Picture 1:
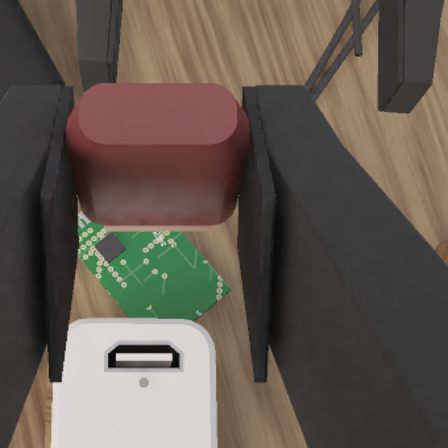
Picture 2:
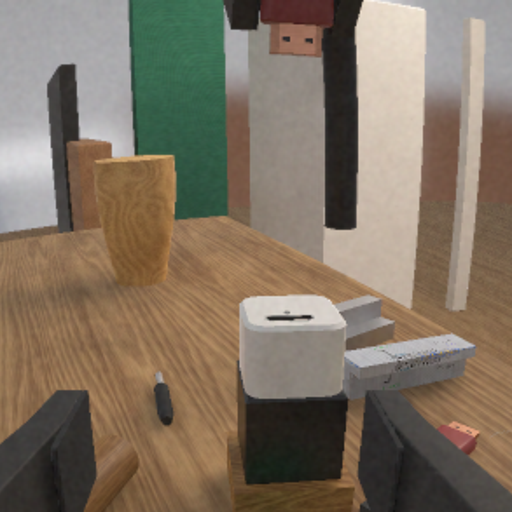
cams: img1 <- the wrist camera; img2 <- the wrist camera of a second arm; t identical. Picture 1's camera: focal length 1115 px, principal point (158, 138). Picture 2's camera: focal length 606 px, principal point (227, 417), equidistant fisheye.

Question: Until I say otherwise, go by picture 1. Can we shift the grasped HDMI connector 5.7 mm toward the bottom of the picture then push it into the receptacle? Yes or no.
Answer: No. Tilt the grasped HDMI connector's top 2.2° to the right, pivoting on its bottom. Then make that move, and slide it straight in.
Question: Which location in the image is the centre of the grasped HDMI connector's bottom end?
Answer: (158, 215)
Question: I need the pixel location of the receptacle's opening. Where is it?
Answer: (143, 356)
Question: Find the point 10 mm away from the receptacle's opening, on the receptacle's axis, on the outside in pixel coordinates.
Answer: (145, 347)
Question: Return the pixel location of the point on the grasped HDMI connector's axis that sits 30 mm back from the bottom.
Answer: (158, 137)
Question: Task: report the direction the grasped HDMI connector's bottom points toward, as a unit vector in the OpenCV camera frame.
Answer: [0.00, 0.35, 0.94]
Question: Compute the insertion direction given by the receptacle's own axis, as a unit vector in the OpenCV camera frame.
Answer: [-0.04, 0.35, 0.94]
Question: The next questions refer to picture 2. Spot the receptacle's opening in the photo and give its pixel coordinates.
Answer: (289, 318)
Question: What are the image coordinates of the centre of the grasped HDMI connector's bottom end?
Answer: (295, 55)
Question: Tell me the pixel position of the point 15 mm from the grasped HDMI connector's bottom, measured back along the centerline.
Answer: (297, 4)
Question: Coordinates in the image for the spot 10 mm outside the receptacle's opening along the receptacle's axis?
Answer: (290, 287)
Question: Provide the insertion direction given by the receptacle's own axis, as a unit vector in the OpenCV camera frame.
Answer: [0.02, 0.88, 0.48]
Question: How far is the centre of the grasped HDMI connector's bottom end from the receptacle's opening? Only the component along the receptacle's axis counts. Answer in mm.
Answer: 79.8 mm
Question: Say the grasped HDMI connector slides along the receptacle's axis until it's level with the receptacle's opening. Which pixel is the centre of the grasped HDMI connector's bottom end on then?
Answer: (293, 324)
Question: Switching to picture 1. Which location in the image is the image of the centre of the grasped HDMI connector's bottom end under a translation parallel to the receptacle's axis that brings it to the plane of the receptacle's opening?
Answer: (143, 327)
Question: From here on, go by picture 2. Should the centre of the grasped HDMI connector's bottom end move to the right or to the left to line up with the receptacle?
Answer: Left
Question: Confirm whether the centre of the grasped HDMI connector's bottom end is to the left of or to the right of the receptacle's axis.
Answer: Right
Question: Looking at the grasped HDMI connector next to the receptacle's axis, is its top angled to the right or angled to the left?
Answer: Right
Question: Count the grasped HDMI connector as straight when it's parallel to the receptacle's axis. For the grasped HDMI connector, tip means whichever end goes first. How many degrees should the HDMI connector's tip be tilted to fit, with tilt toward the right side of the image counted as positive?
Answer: 2.1°
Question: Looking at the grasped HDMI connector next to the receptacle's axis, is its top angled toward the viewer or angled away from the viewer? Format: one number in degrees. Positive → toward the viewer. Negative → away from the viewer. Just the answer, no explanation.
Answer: -0.3
